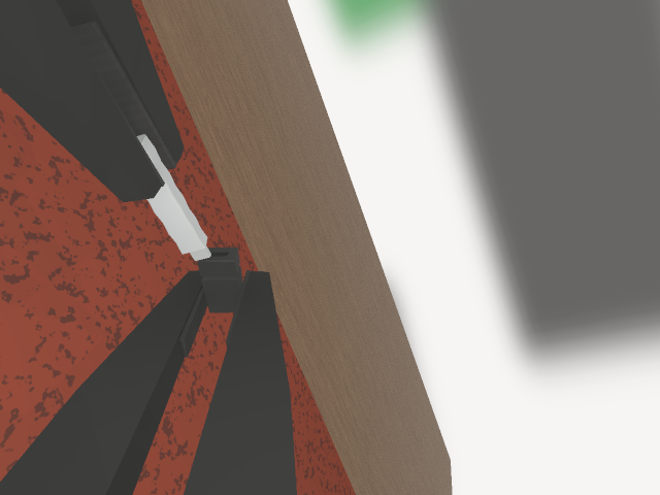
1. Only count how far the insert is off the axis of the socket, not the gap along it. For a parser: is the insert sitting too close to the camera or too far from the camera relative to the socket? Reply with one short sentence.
It is too close to the camera.
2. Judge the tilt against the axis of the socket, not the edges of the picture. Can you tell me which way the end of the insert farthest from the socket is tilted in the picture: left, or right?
Left
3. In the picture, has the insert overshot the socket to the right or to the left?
It has overshot to the left.
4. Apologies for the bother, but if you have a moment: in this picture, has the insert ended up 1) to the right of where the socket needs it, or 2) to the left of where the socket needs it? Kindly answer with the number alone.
2
